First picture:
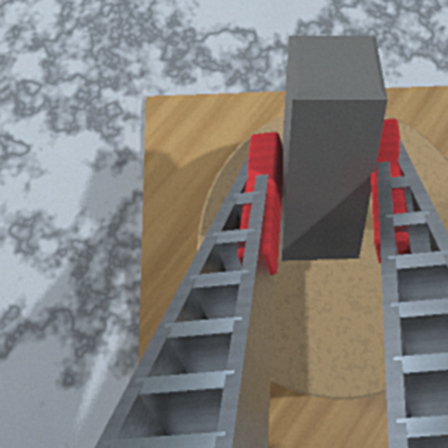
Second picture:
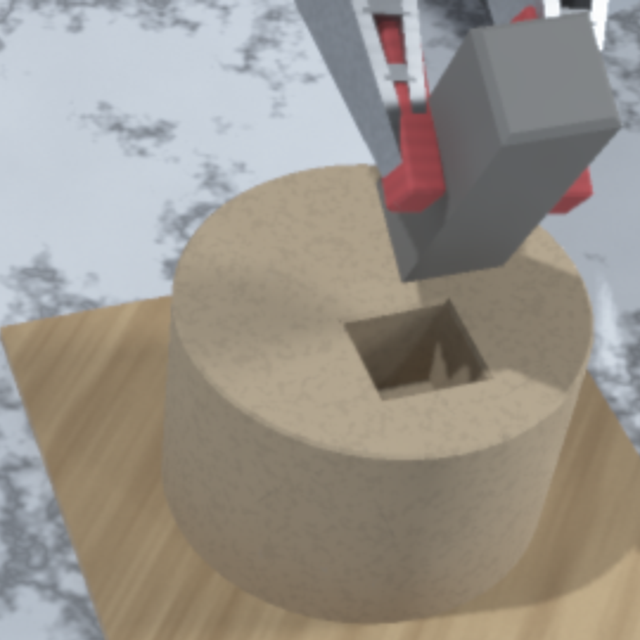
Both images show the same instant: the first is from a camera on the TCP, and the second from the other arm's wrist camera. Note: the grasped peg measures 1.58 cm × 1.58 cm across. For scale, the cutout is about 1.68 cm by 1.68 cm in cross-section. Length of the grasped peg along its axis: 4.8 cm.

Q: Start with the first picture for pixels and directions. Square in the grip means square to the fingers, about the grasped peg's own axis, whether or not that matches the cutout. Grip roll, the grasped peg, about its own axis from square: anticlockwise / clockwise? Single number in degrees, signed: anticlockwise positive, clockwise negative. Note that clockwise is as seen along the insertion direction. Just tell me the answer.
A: 4
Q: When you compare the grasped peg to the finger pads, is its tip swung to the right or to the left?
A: Left
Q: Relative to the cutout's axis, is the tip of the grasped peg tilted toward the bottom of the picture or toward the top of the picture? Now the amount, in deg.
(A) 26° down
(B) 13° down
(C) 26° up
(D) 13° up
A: A
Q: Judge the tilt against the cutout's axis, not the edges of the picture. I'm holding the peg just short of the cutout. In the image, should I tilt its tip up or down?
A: Up
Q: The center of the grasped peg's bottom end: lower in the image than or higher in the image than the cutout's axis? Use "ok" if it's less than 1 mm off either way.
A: Lower
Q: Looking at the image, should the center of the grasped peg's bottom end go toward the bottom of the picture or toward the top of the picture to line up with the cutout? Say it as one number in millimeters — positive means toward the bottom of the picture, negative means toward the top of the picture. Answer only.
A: -11
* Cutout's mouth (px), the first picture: (333, 191)
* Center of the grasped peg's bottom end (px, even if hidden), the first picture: (317, 229)
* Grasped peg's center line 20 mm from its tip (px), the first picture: (324, 168)
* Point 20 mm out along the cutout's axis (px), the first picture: (343, 171)
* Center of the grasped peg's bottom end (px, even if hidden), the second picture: (437, 227)
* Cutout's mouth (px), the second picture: (415, 348)
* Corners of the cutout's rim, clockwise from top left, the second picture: (343, 320), (445, 300), (488, 376), (382, 398)
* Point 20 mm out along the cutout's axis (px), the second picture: (436, 247)
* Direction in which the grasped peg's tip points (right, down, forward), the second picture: [-0.11, 0.20, 0.97]
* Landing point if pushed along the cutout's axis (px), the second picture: (423, 294)
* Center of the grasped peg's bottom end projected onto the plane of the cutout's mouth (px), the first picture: (312, 239)
